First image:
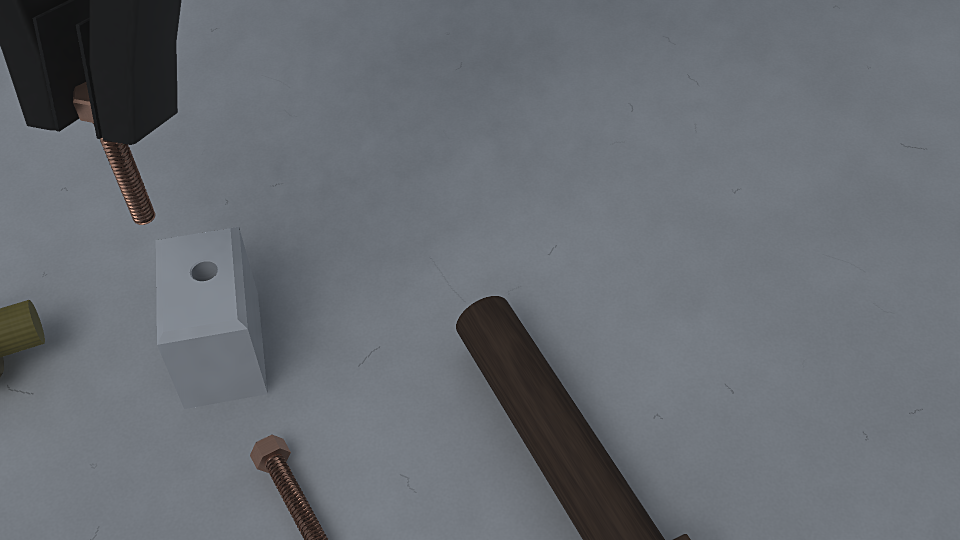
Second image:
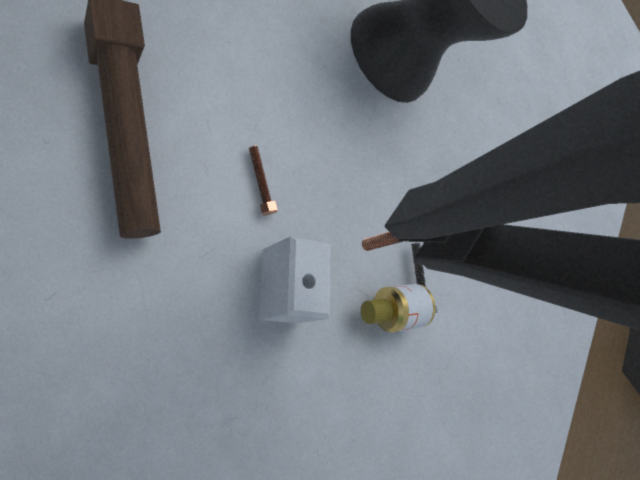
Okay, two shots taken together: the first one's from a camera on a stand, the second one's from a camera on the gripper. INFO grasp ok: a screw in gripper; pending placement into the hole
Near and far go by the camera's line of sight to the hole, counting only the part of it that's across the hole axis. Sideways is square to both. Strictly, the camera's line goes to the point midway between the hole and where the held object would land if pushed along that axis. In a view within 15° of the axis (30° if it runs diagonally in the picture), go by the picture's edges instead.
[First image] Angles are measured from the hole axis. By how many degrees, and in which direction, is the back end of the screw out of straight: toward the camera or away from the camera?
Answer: 2°, away from the camera
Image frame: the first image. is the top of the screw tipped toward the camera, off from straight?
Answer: no
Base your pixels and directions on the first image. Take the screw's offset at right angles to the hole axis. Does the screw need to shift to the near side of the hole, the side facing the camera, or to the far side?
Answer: far
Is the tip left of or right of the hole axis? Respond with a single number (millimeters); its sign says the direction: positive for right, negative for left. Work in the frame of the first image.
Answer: -8.7
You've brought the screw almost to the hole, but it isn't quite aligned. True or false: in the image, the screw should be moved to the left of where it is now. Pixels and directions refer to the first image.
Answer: False
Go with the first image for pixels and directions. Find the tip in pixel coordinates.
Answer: (144, 217)
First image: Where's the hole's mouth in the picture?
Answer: (204, 270)
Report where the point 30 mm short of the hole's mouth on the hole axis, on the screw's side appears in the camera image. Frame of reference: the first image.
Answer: (175, 184)
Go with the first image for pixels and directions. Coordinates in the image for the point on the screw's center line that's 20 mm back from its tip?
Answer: (116, 148)
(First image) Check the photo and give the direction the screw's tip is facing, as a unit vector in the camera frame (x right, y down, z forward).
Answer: [0.05, 0.67, 0.74]
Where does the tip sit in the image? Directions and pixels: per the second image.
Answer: (366, 245)
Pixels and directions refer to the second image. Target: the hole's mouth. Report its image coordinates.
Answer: (309, 281)
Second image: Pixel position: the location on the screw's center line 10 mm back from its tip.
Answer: (383, 240)
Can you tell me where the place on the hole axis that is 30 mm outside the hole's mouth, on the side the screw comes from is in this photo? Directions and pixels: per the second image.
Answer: (350, 269)
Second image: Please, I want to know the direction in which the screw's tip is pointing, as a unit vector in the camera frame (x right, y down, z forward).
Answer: [-0.56, 0.19, 0.80]
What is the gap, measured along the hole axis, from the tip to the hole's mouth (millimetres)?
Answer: 31.5 mm
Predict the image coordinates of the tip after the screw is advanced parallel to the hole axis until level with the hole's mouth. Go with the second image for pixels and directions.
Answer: (322, 260)
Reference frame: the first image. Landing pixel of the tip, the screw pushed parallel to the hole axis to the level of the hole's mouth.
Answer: (178, 307)
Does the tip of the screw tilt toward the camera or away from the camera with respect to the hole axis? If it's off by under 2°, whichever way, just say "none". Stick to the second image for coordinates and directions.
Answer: none
